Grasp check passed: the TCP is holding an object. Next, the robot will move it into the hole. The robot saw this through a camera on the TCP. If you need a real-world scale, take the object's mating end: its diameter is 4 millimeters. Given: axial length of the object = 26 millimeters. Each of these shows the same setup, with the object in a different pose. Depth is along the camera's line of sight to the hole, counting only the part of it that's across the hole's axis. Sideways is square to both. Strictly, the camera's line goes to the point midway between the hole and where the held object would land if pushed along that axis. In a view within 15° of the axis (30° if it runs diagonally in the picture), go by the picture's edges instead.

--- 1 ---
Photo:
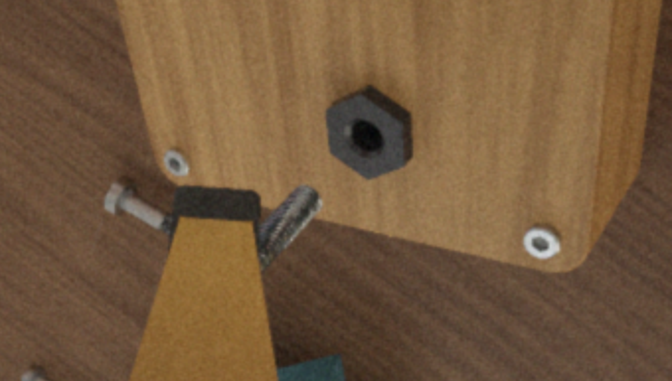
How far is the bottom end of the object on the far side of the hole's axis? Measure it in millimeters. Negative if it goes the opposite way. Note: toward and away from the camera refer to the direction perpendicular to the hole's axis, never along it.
0.0

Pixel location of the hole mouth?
x=364, y=138

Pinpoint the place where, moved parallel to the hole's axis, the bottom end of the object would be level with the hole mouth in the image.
x=364, y=138

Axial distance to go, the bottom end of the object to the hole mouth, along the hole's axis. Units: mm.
14.1 mm

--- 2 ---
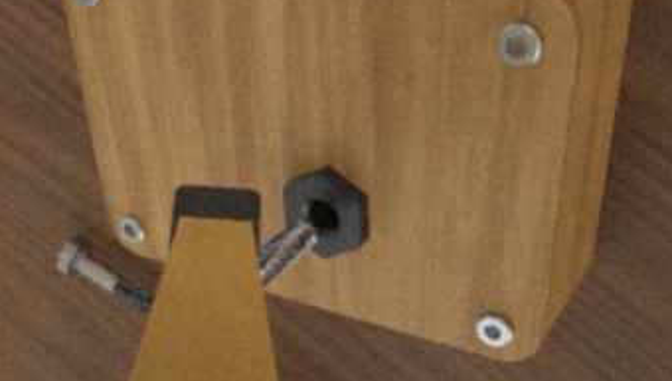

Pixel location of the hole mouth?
x=320, y=218

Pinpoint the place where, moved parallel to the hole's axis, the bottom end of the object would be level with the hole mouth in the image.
x=320, y=217

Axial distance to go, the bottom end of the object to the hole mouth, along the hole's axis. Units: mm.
4.5 mm

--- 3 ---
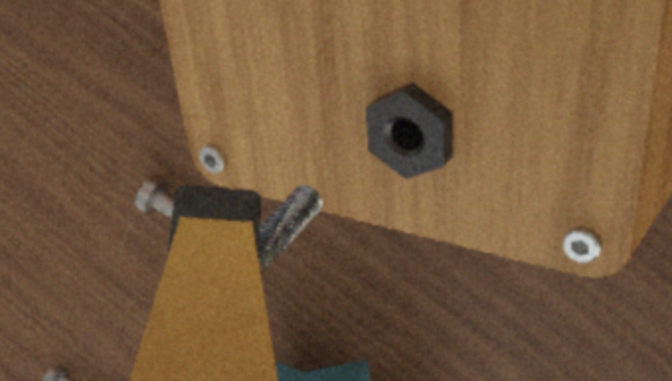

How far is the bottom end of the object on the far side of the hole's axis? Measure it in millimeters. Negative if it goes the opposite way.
2.7

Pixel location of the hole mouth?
x=404, y=137

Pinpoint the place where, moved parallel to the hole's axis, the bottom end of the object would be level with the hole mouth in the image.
x=377, y=132

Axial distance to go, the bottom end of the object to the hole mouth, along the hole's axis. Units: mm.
16.6 mm

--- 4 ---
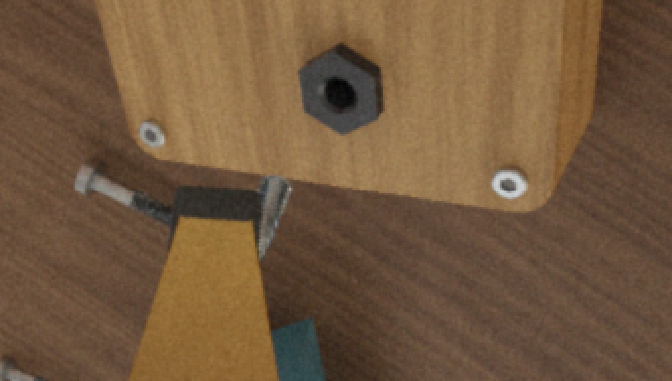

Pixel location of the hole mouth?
x=337, y=95

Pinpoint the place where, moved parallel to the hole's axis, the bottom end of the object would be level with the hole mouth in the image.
x=345, y=99

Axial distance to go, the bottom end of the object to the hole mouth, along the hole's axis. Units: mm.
21.1 mm

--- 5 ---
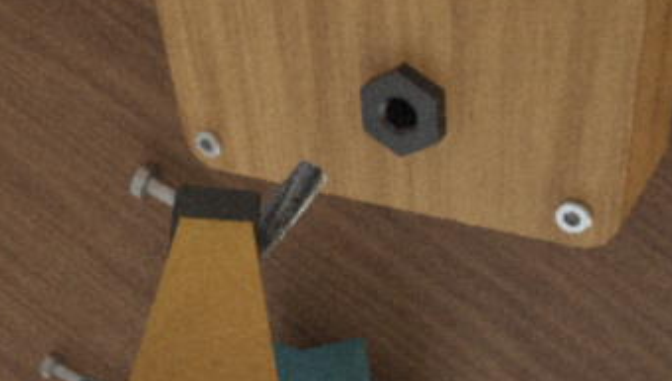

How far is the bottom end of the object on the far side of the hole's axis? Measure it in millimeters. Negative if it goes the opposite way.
-2.4

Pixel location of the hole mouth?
x=398, y=116

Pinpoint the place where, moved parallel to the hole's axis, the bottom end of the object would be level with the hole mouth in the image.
x=391, y=89

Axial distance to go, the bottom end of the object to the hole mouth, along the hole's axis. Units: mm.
20.5 mm

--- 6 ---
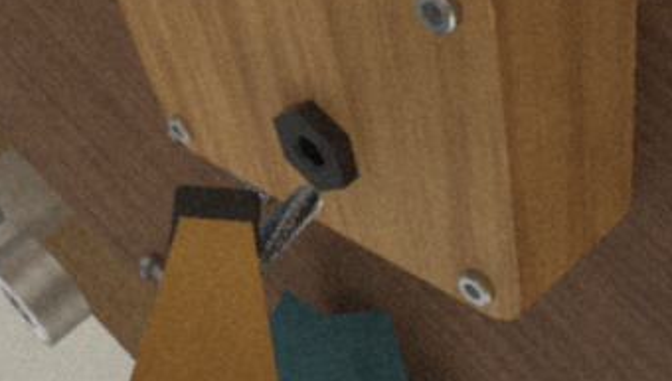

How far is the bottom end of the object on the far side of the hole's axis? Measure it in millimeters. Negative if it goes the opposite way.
-0.1

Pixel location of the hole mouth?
x=307, y=153

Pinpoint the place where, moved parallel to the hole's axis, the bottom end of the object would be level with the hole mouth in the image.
x=329, y=180

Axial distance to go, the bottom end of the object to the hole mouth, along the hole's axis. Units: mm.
3.5 mm

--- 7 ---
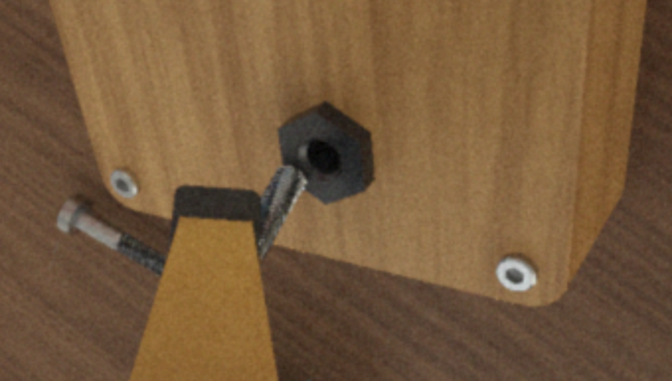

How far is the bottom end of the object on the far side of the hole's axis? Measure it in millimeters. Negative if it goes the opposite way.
5.0

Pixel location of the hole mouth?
x=320, y=160

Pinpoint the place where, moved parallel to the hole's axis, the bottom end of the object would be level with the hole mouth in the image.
x=292, y=175

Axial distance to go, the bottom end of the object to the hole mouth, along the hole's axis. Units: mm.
0.5 mm

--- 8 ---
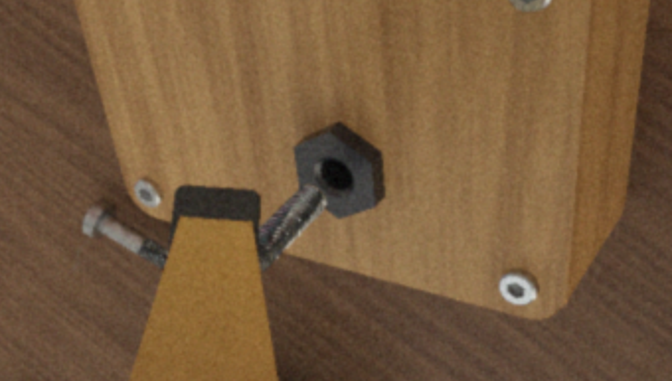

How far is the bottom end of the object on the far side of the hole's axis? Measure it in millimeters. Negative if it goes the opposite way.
-0.2

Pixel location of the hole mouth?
x=333, y=177

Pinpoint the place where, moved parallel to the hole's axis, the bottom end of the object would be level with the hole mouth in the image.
x=334, y=176

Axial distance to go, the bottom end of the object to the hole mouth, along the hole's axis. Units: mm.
5.1 mm
